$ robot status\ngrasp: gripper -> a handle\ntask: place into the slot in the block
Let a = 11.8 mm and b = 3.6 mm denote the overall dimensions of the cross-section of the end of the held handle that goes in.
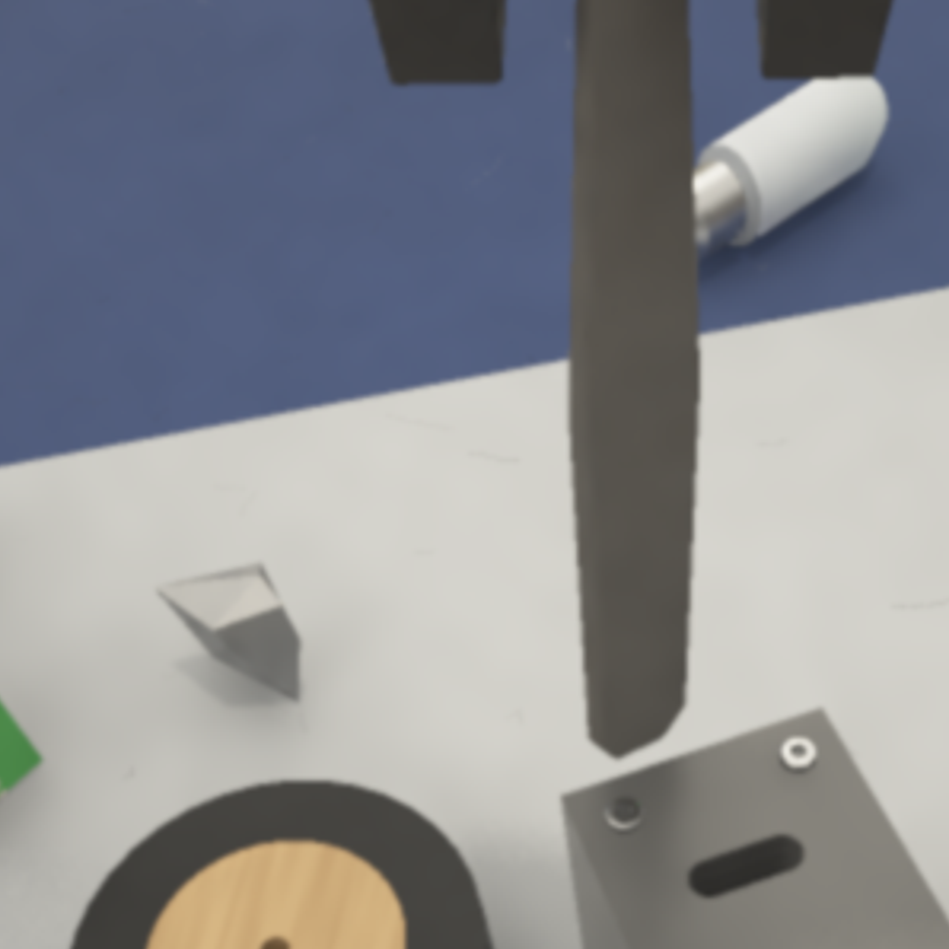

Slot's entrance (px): x=746, y=865
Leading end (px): x=637, y=741
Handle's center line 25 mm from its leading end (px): x=635, y=563
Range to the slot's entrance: 13.2 cm
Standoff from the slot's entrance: 1.9 mm
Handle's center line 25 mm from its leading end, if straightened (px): x=627, y=566
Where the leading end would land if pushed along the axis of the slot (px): x=637, y=753
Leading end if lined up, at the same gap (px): x=746, y=855

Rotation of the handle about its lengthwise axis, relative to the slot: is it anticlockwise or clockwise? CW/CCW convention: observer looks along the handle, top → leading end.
Anticlockwise

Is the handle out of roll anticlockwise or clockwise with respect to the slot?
Anticlockwise

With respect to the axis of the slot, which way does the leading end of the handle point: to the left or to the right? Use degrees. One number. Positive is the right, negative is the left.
-2

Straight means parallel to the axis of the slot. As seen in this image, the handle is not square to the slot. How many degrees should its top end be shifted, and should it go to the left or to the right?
2 degrees, to the left

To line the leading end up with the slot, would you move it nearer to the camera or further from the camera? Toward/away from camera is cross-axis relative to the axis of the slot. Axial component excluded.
Nearer

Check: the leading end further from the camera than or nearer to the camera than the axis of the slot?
Further

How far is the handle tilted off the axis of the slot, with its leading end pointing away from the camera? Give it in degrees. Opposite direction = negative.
-1
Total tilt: 2 degrees
